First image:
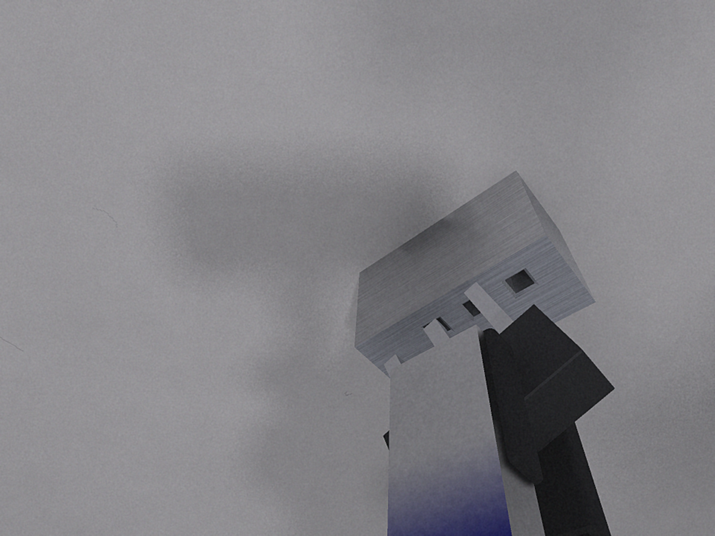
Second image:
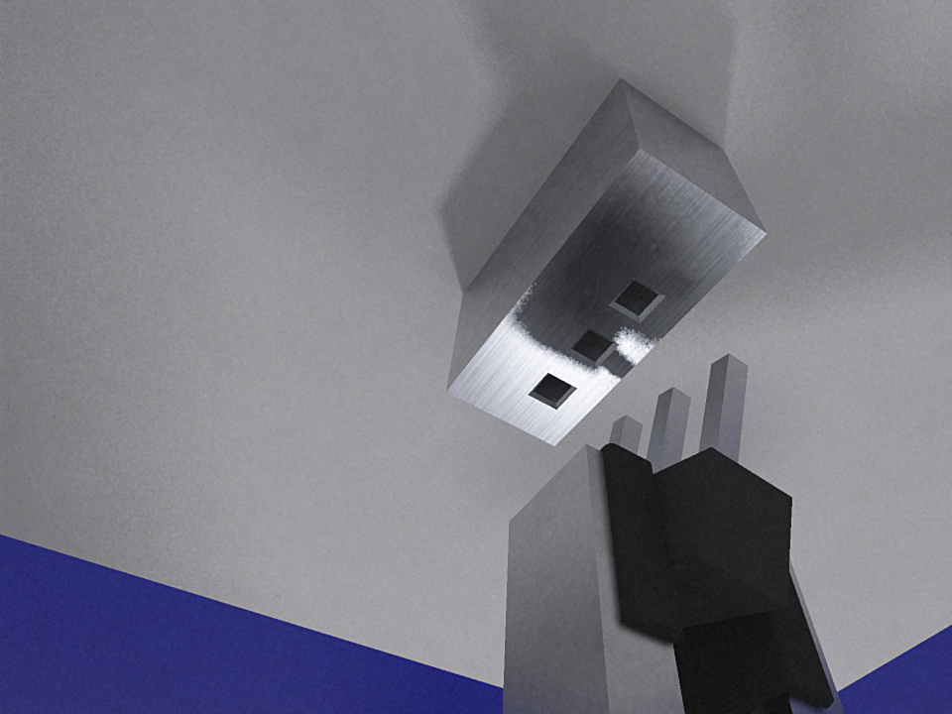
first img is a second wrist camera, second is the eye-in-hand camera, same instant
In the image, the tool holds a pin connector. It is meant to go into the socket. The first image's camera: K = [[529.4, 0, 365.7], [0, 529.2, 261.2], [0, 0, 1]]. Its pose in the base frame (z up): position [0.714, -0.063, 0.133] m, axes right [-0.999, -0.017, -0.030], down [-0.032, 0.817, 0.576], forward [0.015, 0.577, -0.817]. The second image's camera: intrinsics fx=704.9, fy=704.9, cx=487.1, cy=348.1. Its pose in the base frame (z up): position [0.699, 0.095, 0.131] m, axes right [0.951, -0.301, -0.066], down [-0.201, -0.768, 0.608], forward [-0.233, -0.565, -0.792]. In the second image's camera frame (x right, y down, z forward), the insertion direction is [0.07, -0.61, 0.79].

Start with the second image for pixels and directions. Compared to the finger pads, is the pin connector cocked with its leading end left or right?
right
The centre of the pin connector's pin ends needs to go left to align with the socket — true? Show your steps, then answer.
Leading end at [674, 396], socket at [592, 348]
Gap along the axis ≈ 11.9 mm
Pushed straight in, it lands at [664, 350]
Its miss has a component of 71.1 px right
Scale that way ≈ 5.91 px/mm
Offset = 71.1 / 5.91 = 12.0 mm
Answer: yes
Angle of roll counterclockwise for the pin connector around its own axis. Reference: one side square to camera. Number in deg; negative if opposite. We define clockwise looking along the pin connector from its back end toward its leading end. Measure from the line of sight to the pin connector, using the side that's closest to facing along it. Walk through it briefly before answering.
Across its leading end, its midline runs from [665, 391] to [683, 402]
Square to the camera, that would run from [663, 394] to [686, 398]
So it's rolled about 34° clockwise
Answer: -34
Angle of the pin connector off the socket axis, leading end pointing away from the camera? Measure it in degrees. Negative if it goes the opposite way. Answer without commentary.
-10
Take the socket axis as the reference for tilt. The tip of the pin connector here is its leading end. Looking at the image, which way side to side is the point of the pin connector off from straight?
Right
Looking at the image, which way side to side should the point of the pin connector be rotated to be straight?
Left
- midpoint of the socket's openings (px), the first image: [477, 307]
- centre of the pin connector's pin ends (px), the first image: [433, 328]
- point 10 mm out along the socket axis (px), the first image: [483, 335]
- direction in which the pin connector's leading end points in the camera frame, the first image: [-0.27, -0.44, 0.86]
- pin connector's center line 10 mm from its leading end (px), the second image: [665, 448]
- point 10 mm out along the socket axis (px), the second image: [595, 386]
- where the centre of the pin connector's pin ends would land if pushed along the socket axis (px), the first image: [430, 294]
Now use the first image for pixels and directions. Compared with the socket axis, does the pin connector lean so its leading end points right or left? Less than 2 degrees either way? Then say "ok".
left
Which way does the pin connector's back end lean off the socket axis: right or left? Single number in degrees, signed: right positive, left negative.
19
